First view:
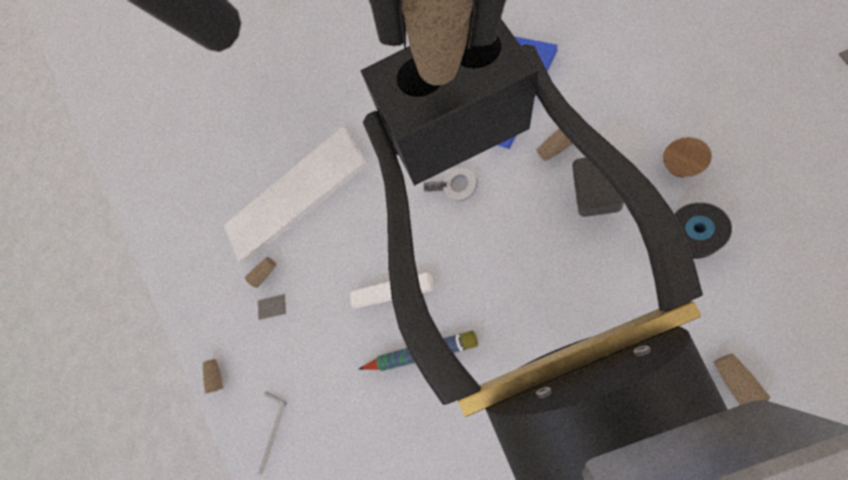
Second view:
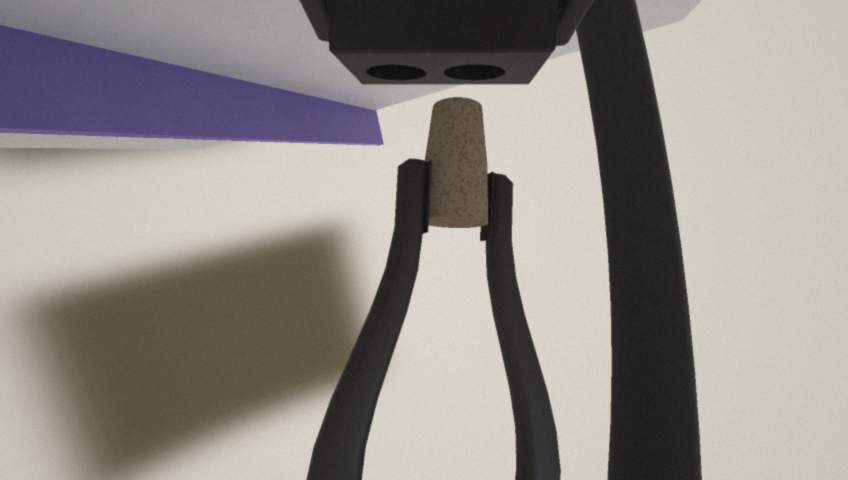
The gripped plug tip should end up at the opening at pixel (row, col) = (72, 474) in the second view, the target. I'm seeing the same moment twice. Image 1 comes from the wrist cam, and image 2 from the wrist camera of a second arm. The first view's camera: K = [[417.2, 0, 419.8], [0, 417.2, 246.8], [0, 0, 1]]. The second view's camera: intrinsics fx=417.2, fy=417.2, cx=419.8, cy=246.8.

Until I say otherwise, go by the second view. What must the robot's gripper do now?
Swing the gripped plug's rear end 14.8° away from the viewer, pivoting on its tip. Move the gripped plug 0.005 m to the right and 0.009 m away from the viewer. Then guide it straight in.
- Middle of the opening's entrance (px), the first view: (420, 76)
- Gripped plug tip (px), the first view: (438, 65)
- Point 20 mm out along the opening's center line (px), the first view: (410, 34)
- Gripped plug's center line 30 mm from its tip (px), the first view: (437, 8)
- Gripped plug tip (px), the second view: (457, 108)
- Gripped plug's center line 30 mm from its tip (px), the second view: (454, 214)
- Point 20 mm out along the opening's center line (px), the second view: (471, 142)
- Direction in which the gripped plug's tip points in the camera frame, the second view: [0.04, -0.99, 0.10]
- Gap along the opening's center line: 0.012 m
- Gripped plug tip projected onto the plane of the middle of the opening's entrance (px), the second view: (458, 64)
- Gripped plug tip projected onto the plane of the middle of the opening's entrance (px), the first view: (441, 87)

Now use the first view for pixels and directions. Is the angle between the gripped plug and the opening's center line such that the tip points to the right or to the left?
Left
